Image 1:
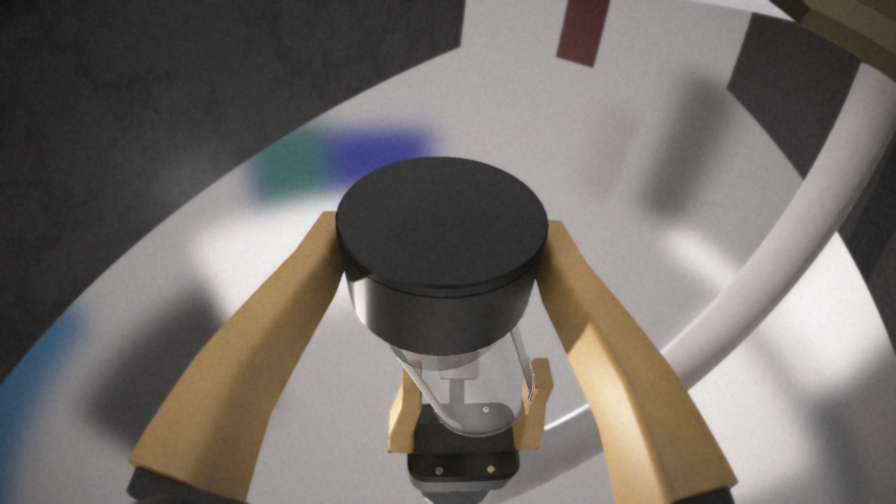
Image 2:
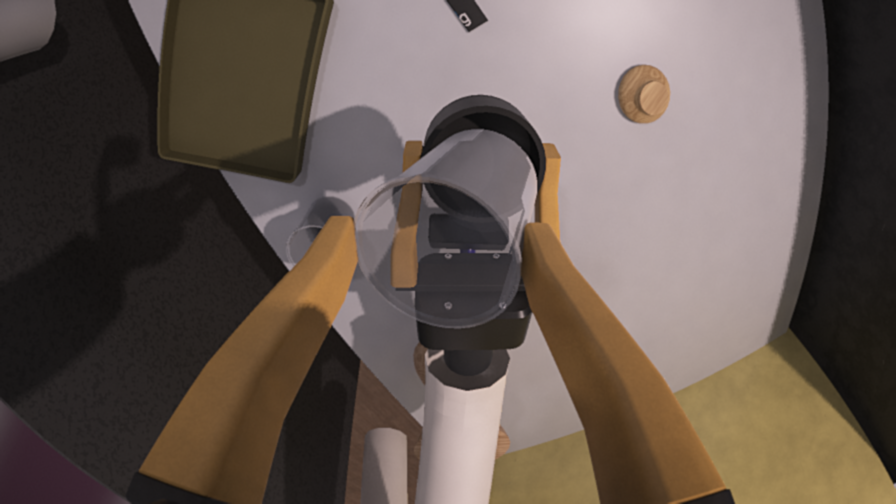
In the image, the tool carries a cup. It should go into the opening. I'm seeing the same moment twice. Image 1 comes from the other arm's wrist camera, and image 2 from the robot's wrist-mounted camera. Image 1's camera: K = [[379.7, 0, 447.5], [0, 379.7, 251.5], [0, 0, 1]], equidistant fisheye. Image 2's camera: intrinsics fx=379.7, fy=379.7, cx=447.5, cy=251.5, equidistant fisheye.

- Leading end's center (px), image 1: (446, 313)
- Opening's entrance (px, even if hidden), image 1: (439, 278)
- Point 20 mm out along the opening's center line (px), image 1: (438, 314)
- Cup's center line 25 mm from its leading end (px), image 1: (463, 348)
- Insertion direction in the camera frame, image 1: [0.04, -0.73, -0.68]
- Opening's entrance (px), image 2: (484, 167)
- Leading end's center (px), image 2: (481, 183)
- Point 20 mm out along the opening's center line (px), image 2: (488, 184)
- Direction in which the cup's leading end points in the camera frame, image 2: [0.32, -0.53, 0.79]
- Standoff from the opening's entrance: 0.0193 m
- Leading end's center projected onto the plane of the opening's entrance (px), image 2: (478, 167)
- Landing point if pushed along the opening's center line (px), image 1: (448, 278)
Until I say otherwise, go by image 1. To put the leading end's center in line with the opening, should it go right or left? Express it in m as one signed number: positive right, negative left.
-0.0029
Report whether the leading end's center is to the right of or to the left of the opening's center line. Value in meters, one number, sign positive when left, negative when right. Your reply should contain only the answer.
-0.0029
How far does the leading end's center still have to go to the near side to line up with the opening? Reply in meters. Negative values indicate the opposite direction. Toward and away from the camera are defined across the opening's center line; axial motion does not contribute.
0.0000
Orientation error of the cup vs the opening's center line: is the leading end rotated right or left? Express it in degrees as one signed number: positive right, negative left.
-19
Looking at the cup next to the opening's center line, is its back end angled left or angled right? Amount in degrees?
19 degrees right
